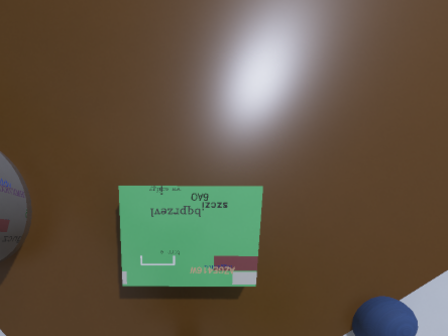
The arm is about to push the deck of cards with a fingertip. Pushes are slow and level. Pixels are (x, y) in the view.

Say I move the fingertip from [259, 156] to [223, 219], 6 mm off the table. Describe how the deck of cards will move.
It slides, and turns clockwise by about 20° (seen from above).
